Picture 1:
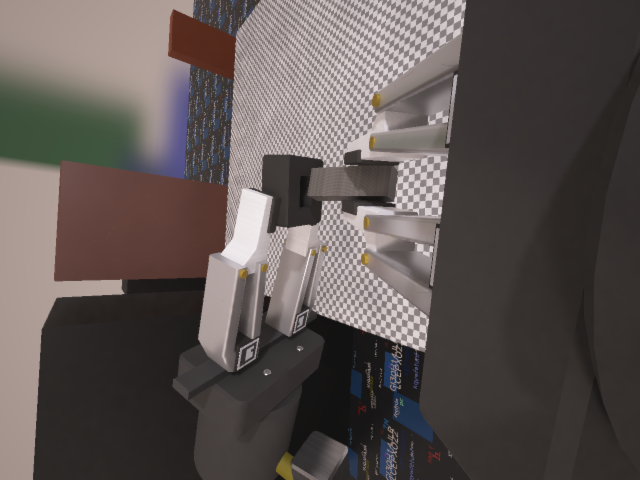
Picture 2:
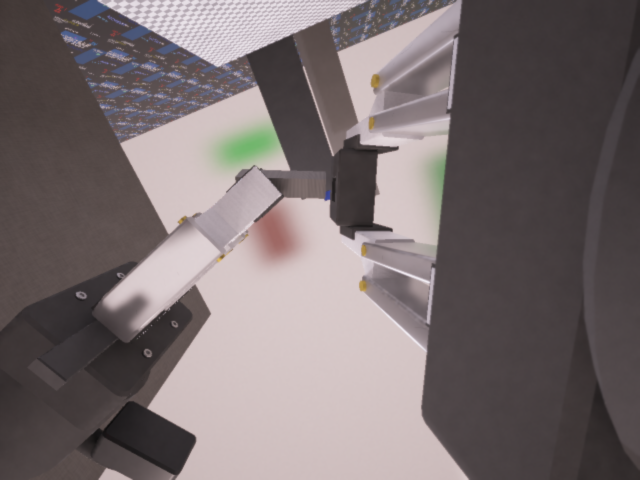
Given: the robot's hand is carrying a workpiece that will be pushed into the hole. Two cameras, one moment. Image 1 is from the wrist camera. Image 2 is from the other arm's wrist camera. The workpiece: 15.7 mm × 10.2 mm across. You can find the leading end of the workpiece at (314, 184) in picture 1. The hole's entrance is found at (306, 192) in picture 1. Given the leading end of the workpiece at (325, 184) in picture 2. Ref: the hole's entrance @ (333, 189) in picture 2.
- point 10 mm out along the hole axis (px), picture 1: (321, 193)

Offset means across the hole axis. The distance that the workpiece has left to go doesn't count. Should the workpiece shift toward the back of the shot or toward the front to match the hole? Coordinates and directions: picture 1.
Toward the front

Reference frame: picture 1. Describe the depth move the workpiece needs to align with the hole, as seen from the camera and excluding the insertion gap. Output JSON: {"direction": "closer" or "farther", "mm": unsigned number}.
{"direction": "closer", "mm": 2.0}
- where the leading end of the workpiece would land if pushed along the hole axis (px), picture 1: (308, 184)

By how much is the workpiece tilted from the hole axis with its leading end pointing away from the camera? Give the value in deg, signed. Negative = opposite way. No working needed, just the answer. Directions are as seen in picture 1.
+0.3

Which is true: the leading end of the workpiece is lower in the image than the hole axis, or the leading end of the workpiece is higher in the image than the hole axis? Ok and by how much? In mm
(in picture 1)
4.5 mm higher

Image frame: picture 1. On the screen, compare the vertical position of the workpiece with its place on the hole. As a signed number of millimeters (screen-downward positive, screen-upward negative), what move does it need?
+4.5 mm

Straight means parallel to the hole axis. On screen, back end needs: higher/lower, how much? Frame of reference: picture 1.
Lower, 3.3°

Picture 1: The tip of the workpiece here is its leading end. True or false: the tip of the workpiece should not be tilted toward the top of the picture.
False
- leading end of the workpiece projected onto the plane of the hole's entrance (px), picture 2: (332, 185)
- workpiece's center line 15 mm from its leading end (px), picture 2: (297, 184)

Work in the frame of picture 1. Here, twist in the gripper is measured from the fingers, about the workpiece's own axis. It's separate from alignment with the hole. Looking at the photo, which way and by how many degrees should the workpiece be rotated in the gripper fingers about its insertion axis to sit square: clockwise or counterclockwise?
counterclockwise, 17.1°

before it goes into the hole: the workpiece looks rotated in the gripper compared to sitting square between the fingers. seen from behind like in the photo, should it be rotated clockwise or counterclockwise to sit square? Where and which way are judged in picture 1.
counterclockwise

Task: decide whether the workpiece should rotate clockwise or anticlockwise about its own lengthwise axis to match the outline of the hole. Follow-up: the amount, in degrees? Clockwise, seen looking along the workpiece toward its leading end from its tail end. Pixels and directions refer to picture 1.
17.1 degrees anticlockwise
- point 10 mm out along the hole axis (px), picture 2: (314, 188)
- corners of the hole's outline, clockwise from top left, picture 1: (300, 175), (312, 176), (311, 207), (299, 208)
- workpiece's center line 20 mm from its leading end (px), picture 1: (346, 184)

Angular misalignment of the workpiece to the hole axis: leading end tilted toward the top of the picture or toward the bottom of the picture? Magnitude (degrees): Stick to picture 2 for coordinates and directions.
0.2 degrees up
